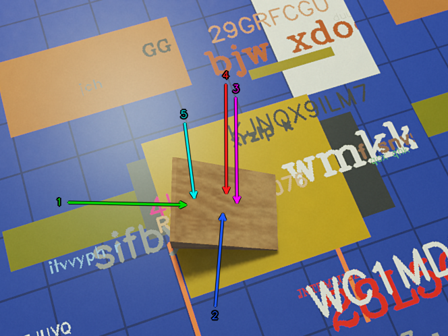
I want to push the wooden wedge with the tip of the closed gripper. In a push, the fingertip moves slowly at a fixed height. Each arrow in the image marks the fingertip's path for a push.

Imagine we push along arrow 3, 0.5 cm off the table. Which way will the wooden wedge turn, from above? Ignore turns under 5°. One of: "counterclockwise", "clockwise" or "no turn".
clockwise
